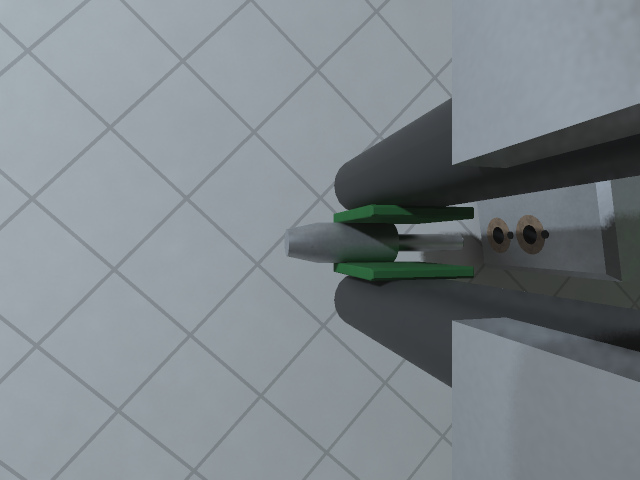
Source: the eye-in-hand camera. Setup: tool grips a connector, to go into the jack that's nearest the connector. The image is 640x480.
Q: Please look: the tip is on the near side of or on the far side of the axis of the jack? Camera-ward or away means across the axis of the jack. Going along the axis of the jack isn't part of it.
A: Far side
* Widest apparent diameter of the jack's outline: 19 px
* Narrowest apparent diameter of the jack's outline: 14 px
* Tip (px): (460, 242)
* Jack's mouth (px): (529, 234)
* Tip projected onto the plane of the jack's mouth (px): (525, 232)
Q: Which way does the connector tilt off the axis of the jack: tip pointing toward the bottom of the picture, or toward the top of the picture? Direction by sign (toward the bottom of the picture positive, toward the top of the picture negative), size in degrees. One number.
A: +8
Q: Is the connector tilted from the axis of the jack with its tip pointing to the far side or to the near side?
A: Far side
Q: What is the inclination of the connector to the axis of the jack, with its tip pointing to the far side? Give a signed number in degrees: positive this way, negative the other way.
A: +3
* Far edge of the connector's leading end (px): (457, 243)
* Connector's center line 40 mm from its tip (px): (295, 242)
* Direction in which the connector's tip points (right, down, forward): [0.97, 0.00, 0.25]
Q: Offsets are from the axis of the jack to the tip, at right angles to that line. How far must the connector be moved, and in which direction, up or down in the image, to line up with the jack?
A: 0.7 mm down
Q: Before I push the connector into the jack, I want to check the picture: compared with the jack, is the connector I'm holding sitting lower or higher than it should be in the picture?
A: higher
